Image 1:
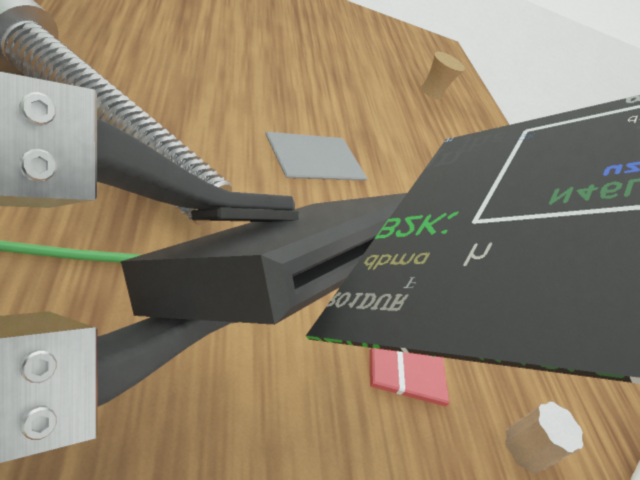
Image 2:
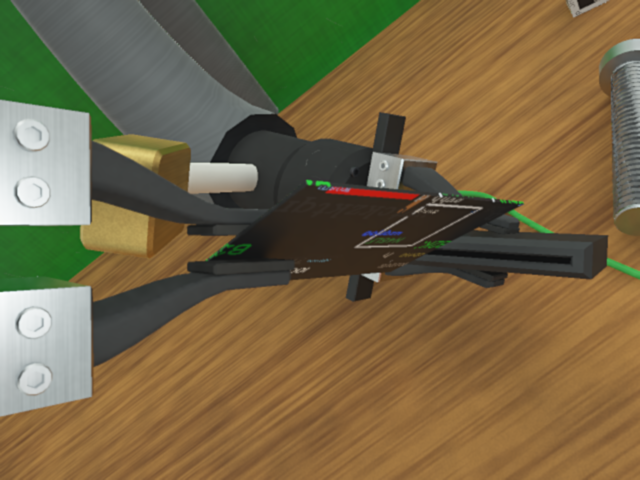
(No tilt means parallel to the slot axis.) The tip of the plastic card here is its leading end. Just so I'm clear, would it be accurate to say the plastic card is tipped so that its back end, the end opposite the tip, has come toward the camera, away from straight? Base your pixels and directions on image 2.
No

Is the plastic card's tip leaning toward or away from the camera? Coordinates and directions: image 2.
It's leaning toward the camera.

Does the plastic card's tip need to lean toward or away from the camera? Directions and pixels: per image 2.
It needs to lean away from the camera.

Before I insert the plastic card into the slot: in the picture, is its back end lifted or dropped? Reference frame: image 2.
Lifted

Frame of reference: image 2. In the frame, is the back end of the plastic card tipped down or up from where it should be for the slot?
up

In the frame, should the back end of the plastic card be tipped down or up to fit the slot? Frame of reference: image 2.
down

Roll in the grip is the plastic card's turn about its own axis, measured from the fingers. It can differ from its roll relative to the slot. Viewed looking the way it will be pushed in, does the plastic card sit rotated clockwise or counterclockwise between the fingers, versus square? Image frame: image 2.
counterclockwise

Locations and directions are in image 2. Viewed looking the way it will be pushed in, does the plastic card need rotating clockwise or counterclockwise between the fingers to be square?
clockwise

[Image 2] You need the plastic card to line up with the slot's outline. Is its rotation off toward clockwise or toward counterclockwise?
It's off toward counterclockwise.

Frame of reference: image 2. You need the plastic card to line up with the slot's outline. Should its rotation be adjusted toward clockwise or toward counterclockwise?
It should be adjusted toward clockwise.

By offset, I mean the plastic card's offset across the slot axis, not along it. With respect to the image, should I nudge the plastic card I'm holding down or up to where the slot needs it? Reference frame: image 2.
down

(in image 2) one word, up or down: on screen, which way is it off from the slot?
up

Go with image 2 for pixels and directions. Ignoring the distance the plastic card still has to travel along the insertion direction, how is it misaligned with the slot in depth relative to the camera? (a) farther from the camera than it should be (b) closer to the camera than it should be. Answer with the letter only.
a

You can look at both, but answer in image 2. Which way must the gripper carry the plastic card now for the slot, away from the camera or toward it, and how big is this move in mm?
Toward the camera, 6 mm.

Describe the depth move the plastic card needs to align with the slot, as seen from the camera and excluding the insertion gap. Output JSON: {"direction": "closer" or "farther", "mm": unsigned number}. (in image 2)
{"direction": "closer", "mm": 6}
